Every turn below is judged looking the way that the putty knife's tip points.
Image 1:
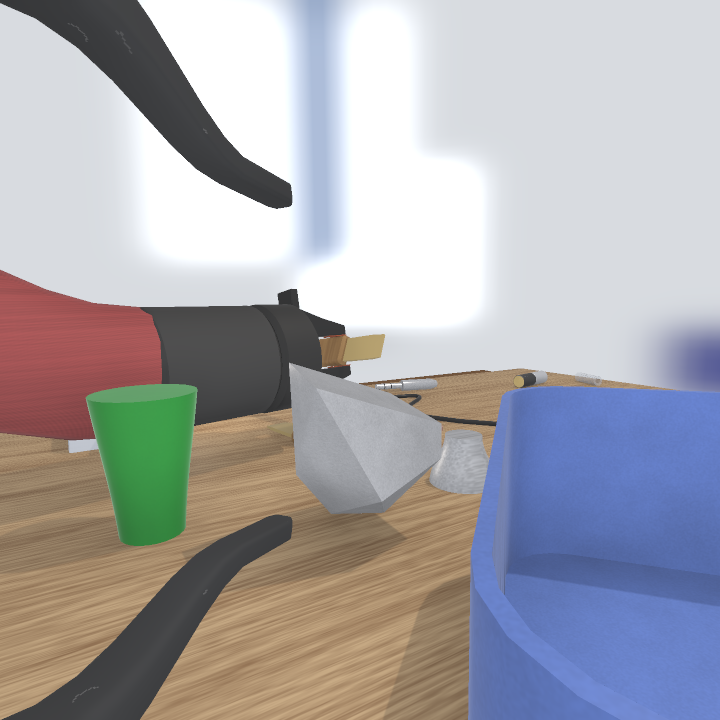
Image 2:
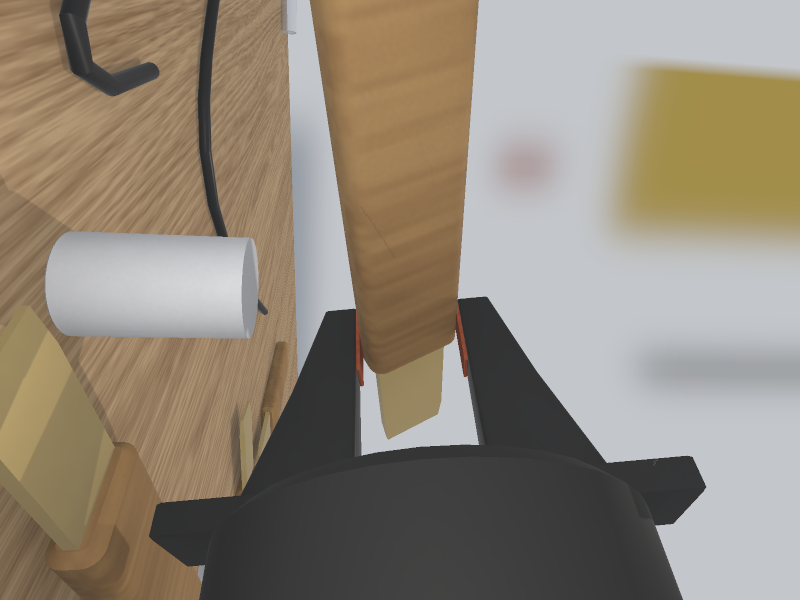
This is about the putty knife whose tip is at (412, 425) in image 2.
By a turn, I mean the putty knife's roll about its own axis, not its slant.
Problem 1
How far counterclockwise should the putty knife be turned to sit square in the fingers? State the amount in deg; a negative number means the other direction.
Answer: -25
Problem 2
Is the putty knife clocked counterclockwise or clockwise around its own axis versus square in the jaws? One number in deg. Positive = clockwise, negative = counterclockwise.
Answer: -25
